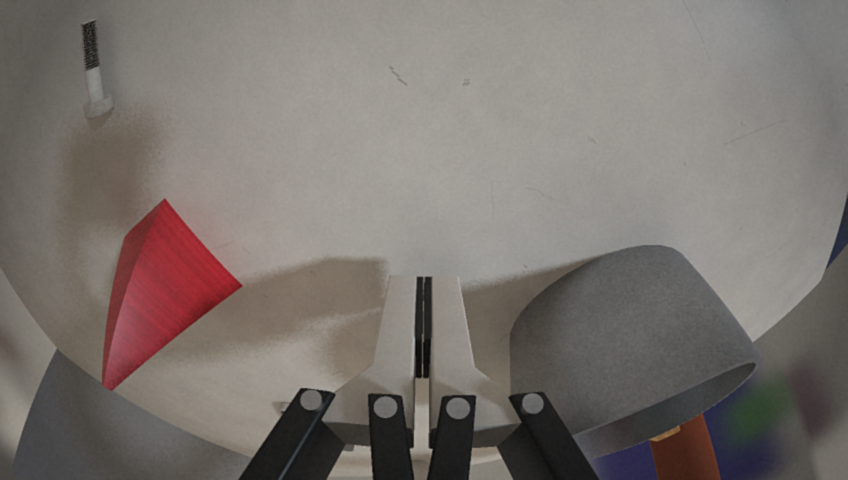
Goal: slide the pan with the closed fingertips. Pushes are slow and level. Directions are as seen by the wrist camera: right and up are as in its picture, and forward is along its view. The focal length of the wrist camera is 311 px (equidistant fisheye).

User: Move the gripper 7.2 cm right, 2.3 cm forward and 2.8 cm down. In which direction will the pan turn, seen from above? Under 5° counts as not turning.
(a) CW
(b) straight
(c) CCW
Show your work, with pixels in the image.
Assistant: The push goes from (423, 302) to (591, 348).
In the image, it goes mostly right.
The center of mass is at (624, 366). Projected to the push's height, it's at (620, 352).
The push's line passes through the center of mass.
Pushing right, through the center of mass, slides it with almost no turn.
Answer: b

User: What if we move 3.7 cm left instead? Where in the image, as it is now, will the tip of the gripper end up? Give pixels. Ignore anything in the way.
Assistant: (305, 299)

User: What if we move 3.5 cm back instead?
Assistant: (423, 338)
